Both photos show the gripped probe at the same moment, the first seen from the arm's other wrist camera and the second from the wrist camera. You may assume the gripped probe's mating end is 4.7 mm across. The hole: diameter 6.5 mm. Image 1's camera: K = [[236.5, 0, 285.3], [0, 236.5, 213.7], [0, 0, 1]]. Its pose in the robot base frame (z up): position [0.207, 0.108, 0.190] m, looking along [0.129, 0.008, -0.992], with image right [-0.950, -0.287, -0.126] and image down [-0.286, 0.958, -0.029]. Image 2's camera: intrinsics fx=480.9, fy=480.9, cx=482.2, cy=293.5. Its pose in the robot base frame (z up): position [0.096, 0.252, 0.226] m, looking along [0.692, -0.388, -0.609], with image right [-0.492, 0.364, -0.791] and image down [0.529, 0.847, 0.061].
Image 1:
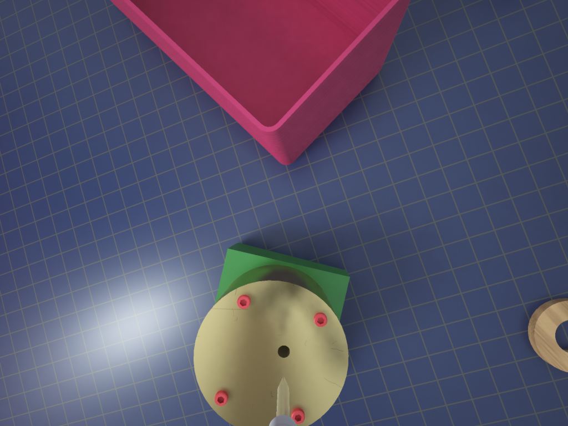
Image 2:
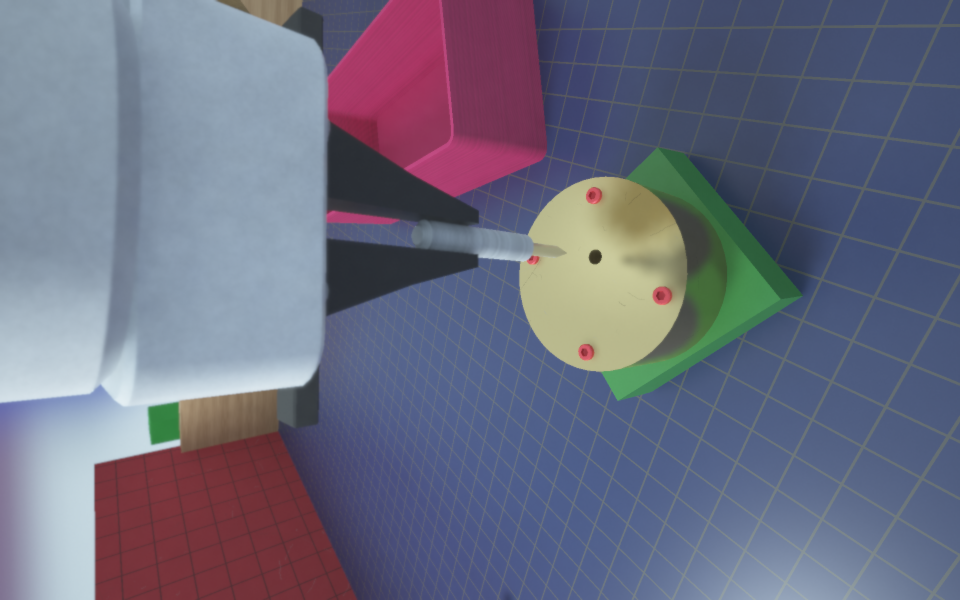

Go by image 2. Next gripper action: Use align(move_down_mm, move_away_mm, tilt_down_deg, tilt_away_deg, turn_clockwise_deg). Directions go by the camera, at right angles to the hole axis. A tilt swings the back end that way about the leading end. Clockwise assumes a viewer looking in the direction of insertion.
align(0.1, -0.2, 0, 0, 0)
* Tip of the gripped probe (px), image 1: [283, 377]
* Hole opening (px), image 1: [283, 351]
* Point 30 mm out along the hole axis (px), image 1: [283, 395]
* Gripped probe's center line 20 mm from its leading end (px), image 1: [283, 416]
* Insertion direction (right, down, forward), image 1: [0.00, 0.00, 1.00]
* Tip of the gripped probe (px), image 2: [566, 253]
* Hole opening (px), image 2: [595, 256]
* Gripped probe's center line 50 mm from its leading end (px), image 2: [471, 241]
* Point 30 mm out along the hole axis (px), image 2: [550, 251]
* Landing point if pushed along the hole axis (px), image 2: [594, 256]
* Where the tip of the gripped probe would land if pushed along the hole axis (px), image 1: [283, 351]
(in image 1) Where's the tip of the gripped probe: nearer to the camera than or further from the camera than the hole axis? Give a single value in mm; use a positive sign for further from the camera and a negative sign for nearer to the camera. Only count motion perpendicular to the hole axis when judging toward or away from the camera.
0
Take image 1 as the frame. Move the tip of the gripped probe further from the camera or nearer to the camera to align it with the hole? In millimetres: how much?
0 mm
